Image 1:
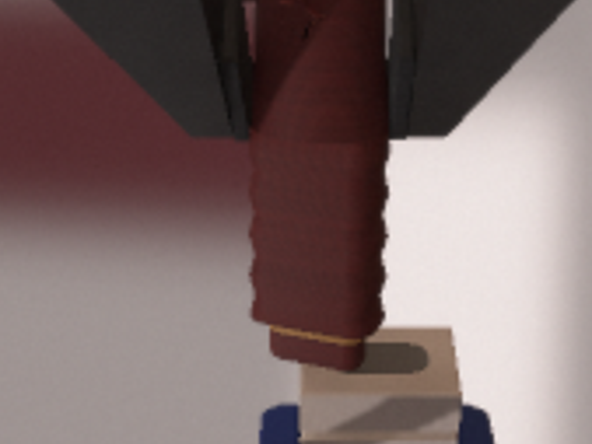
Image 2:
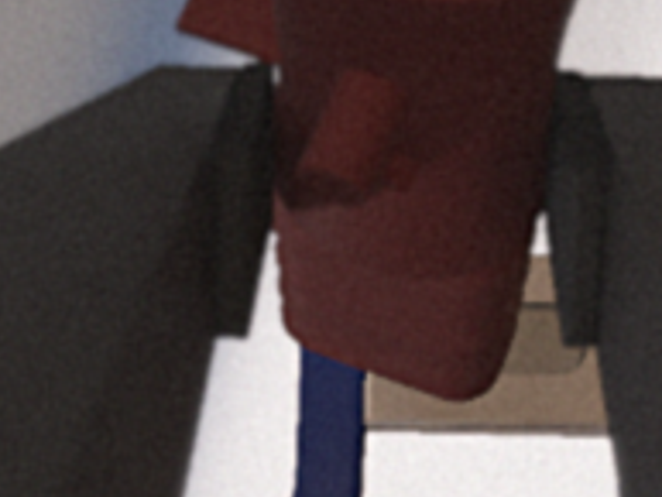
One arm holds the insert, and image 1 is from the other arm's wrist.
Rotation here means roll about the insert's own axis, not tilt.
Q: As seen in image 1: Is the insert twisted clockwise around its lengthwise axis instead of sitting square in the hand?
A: Yes
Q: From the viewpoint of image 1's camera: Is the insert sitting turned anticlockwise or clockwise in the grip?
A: Clockwise
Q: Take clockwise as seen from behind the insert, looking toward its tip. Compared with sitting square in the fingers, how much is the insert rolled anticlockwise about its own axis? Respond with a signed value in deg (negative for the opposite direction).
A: -19
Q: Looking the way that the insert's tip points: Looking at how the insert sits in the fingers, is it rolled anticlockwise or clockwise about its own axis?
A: Clockwise
